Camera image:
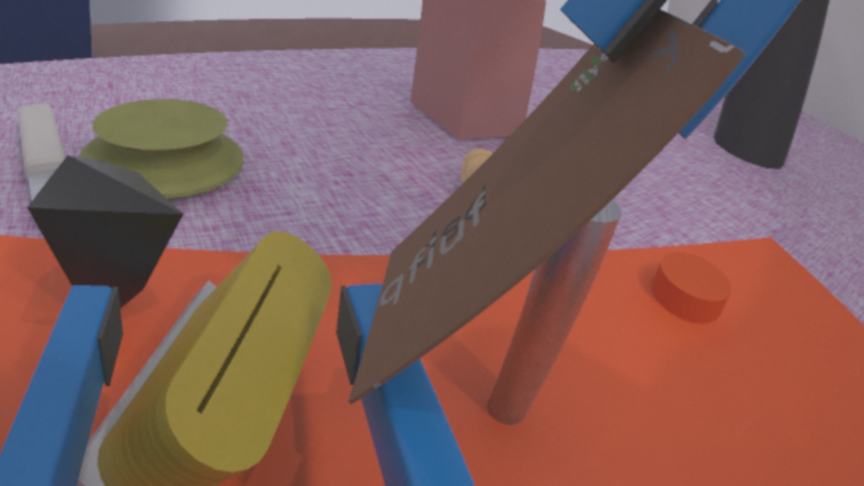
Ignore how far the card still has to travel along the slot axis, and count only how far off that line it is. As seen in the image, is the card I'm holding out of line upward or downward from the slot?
downward
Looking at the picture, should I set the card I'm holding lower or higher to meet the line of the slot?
higher
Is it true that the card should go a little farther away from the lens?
No
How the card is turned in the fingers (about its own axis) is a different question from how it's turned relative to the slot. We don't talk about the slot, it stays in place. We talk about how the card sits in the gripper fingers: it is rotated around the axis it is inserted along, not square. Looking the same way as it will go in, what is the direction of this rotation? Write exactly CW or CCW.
CCW
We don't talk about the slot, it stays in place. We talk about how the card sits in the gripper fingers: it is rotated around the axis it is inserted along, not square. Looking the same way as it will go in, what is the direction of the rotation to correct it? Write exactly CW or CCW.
CW
